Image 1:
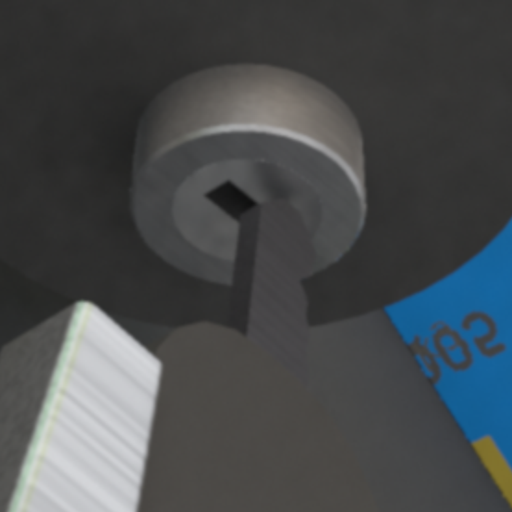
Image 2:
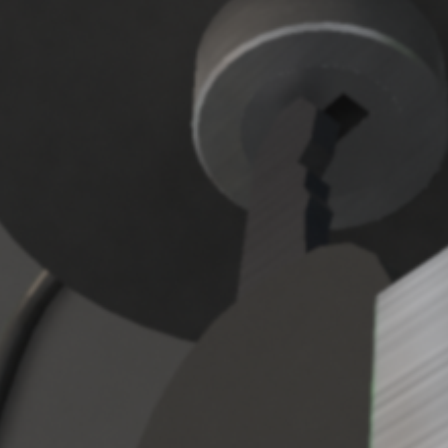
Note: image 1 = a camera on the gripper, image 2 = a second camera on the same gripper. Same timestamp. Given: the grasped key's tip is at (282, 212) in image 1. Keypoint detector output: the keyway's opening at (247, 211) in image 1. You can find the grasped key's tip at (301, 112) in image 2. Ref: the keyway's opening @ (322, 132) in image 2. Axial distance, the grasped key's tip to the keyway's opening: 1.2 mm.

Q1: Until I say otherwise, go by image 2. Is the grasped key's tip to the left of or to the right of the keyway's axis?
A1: left

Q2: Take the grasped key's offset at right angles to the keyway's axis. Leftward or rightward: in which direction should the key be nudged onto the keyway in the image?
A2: Rightward

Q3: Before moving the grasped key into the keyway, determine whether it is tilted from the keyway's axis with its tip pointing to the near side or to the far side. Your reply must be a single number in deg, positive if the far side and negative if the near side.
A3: -4.1

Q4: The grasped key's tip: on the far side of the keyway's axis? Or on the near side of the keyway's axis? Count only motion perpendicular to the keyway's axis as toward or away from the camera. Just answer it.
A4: near side

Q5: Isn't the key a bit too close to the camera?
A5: Yes

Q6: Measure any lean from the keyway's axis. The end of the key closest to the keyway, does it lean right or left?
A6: It leans right.

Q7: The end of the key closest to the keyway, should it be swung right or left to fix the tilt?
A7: It should be swung left.
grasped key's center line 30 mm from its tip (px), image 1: (255, 497)
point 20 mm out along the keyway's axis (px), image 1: (242, 401)
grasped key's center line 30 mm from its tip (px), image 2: (270, 424)
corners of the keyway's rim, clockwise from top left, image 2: (273, 152), (343, 91), (371, 112), (301, 172)
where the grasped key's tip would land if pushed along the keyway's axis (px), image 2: (301, 103)
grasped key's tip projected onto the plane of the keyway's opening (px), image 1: (282, 202)
